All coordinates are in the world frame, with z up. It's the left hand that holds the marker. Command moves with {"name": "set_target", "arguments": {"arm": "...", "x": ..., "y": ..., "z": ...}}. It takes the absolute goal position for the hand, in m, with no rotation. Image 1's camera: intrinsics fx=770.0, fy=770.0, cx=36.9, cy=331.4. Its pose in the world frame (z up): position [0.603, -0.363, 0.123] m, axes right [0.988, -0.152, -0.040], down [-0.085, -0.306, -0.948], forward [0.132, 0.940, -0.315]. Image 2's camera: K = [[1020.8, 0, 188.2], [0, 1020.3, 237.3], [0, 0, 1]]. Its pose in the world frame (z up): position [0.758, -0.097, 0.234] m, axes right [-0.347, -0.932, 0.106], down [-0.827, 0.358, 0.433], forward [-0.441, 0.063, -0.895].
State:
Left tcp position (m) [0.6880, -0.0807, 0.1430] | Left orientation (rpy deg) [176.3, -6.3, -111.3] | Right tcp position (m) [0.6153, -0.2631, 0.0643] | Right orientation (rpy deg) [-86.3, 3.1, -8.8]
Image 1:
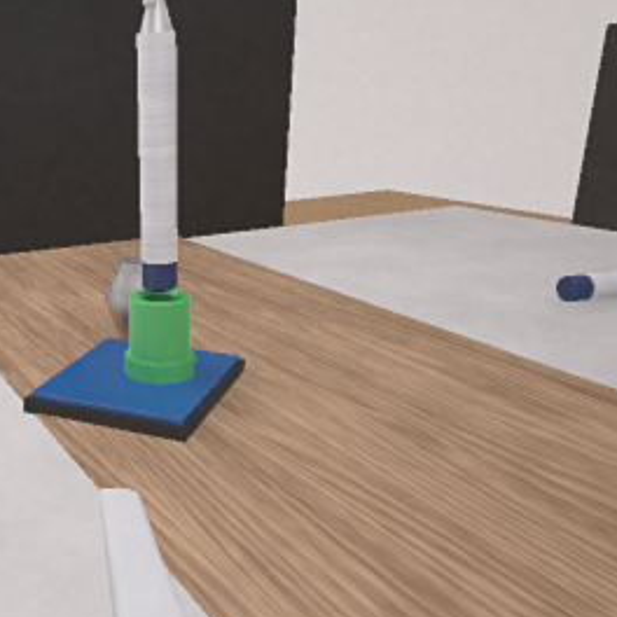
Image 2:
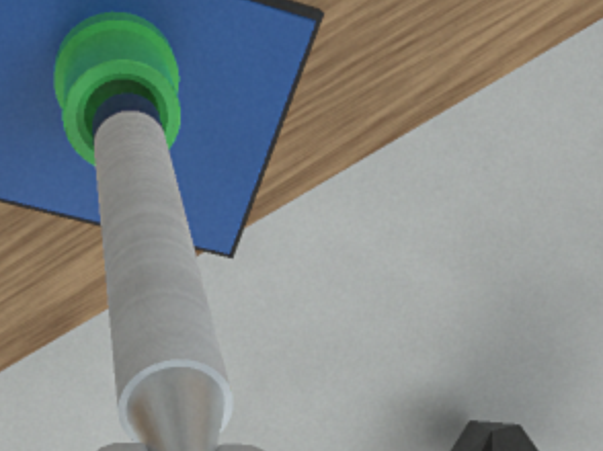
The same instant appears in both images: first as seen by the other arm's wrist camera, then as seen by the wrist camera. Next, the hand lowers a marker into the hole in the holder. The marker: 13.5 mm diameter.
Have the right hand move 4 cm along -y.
{"name": "set_target", "arguments": {"arm": "right", "x": 0.6153, "y": -0.3031, "z": 0.0643}}
